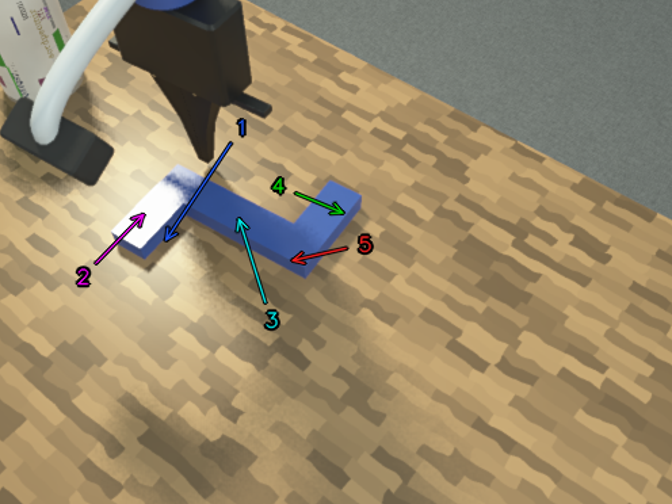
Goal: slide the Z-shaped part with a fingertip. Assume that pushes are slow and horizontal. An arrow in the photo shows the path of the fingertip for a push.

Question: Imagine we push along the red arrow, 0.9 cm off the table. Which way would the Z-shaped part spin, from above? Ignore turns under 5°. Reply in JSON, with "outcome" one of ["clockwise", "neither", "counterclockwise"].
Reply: {"outcome": "clockwise"}

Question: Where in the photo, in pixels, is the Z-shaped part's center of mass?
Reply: (239, 219)

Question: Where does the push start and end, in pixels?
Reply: From (346, 248) to (292, 260)
